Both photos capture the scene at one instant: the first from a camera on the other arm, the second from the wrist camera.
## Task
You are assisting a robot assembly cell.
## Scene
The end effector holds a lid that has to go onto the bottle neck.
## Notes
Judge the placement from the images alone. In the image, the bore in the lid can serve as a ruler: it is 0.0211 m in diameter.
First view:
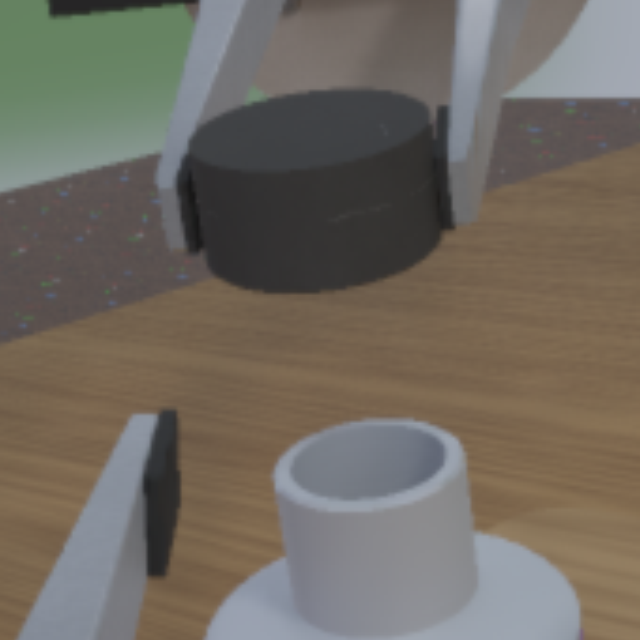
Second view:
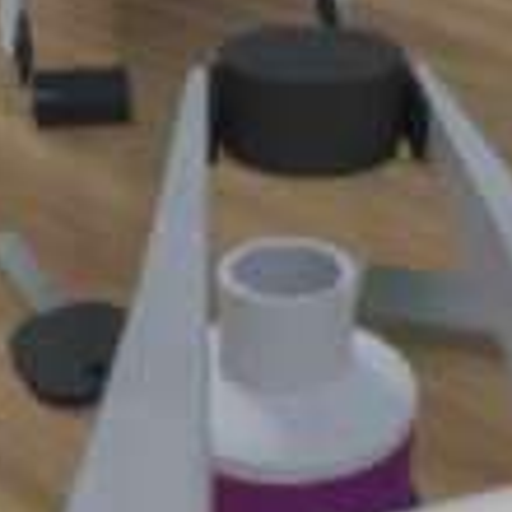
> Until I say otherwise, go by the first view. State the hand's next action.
Move the lid 1.5 mm right and 5.9 mm towards the camera. Then slide it straight on.
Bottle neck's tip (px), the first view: x=368, y=461
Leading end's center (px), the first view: x=324, y=246
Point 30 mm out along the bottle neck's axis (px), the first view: x=332, y=194
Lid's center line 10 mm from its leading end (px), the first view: x=312, y=155
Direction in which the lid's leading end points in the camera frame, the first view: [0.13, 0.90, 0.42]
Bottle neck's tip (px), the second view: x=287, y=269
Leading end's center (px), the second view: x=309, y=143
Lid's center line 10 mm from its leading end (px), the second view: x=311, y=72
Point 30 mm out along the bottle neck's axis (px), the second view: x=291, y=75
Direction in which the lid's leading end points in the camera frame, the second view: [0.02, 0.95, 0.30]
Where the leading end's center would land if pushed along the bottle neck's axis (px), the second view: x=305, y=287
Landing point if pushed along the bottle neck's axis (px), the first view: x=351, y=438
